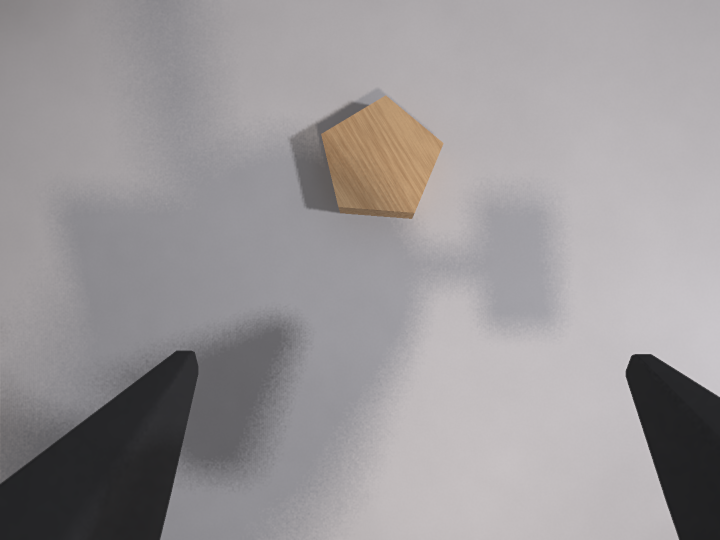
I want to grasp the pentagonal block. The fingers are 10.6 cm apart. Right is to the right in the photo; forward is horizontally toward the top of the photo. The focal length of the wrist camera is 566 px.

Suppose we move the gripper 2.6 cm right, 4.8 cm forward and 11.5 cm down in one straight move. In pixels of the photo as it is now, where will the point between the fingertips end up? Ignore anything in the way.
[449, 233]

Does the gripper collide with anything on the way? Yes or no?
Yes
